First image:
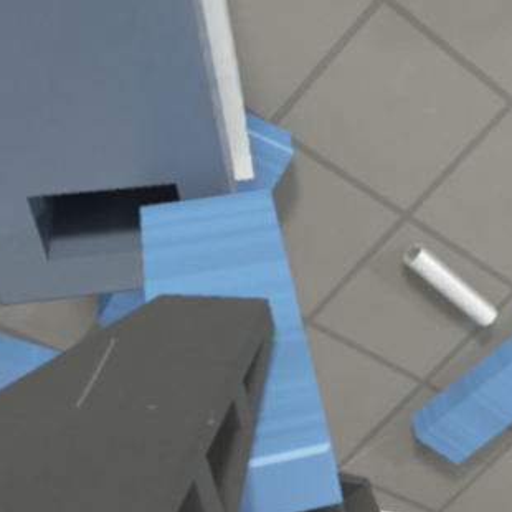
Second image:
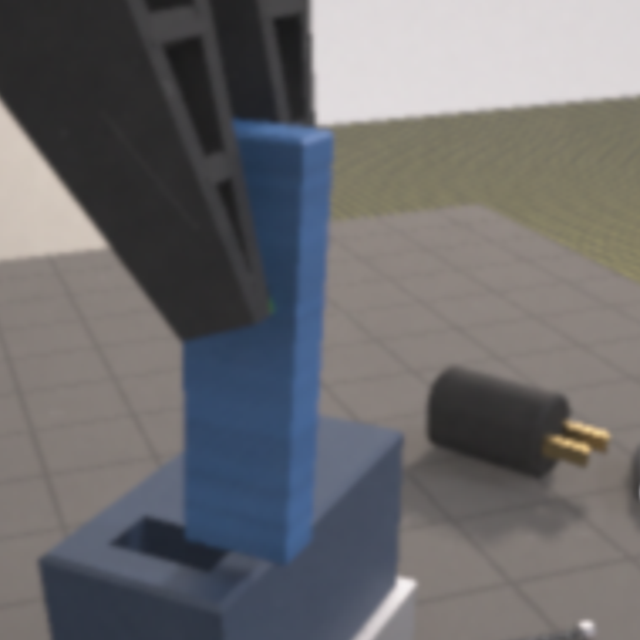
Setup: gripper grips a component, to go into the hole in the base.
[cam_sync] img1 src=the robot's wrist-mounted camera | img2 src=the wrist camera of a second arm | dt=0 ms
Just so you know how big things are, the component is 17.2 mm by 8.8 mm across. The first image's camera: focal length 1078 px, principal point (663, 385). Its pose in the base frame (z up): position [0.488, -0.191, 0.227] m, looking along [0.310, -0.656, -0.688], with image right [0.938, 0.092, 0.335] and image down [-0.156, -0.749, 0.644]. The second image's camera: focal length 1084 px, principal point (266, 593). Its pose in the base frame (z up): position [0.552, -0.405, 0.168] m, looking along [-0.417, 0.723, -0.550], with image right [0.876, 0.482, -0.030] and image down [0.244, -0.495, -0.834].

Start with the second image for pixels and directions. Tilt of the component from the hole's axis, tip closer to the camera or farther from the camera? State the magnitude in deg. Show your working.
If it were straight, the component would be seen about 59° from end-on
It's seen about 61° from end-on
Its back end leans 61 - 59 = 2° farther from the camera, so its tip points closer to the camera
Answer: Closer, 2°

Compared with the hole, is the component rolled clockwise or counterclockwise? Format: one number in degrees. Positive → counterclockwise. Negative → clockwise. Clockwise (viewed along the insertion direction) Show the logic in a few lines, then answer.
Across its tip, its midline runs from (202, 529) to (295, 554)
Matched to the hole, that would run from (203, 529) to (294, 555)
So it's rolled about 2° counterclockwise
Answer: 2

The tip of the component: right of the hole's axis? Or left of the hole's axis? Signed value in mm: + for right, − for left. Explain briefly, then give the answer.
Tip at (247, 542), hole at (175, 542)
Gap along the axis ≈ 3.4 mm
Pushed straight in, it lands at (248, 561)
Its miss has a component of 72.2 px right
Scale that way ≈ 6.36 px/mm
Offset = 72.2 / 6.36 = 11.4 mm
Answer: 11.4

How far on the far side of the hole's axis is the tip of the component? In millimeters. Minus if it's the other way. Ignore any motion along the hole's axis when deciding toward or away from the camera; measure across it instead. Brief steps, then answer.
The second image: tip at (247, 542), hole at (175, 542)
The first image: tip at (212, 223), hole at (112, 222)
Let g be the gap along the axis, d the offset away from the second image's camera, and s the offset to the right in the second image
s ≈ 11.4 mm
In the second image it looks -0.9 mm out along the axis: 0.86 g + 0.51 d - 0.02 s = -0.9
In the first image it looks -1.1 mm out along the axis: 0.54 g - 0.57 d - 0.62 s = -1.1
Solving: g = 3.5 mm, d = -7.2 mm
Answer: -7.2

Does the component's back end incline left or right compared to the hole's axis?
Right

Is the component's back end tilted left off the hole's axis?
No
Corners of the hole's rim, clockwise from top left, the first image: (26, 196), (176, 183), (190, 245), (48, 261)
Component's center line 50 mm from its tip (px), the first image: (245, 441)
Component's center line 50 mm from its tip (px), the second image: (255, 202)
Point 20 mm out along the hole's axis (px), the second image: (164, 427)
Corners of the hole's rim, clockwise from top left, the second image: (106, 544), (144, 515), (243, 540), (208, 572)
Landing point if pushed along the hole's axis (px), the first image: (211, 210)
